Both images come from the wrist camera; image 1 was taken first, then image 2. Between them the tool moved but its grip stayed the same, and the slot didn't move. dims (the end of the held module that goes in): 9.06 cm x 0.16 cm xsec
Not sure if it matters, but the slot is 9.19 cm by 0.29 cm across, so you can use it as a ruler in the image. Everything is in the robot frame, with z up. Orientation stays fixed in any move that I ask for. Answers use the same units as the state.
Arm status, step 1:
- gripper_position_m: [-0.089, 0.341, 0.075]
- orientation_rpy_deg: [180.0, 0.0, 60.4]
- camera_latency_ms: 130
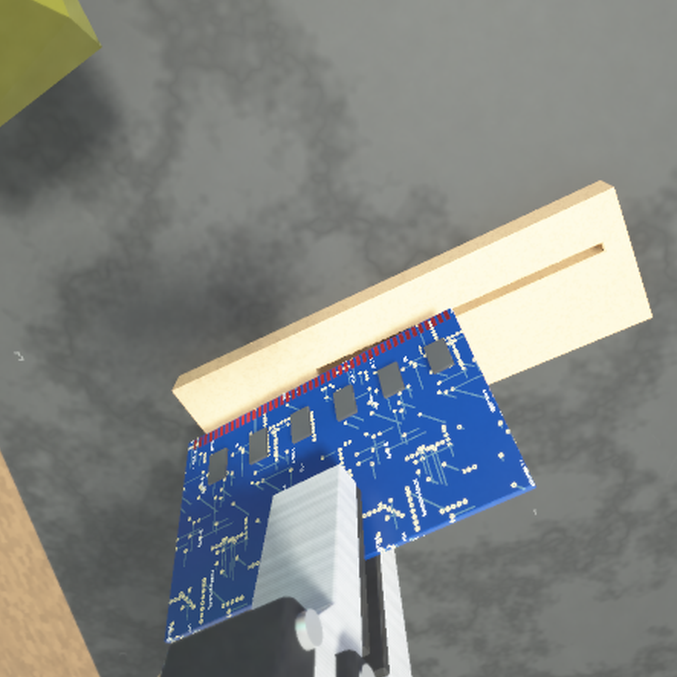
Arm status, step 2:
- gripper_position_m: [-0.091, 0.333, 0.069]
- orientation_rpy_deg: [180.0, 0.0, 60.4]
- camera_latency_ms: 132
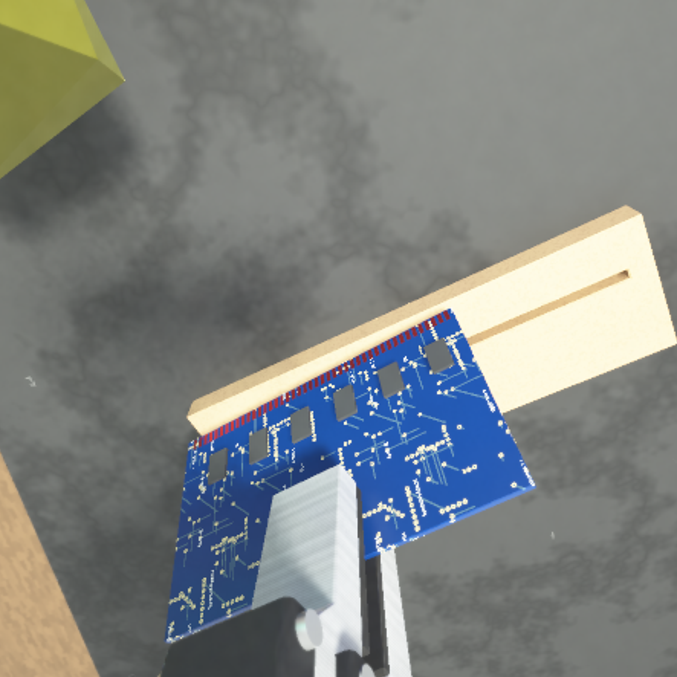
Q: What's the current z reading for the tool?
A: 0.069 m

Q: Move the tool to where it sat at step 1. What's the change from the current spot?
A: [0.002, 0.008, 0.006]

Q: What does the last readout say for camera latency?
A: 132 ms
